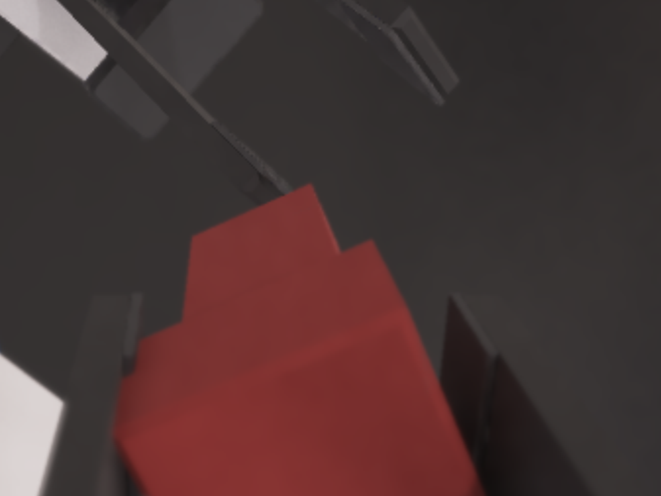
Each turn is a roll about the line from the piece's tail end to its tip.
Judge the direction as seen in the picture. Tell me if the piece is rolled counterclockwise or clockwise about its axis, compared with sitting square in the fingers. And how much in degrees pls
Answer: counterclockwise, 25°
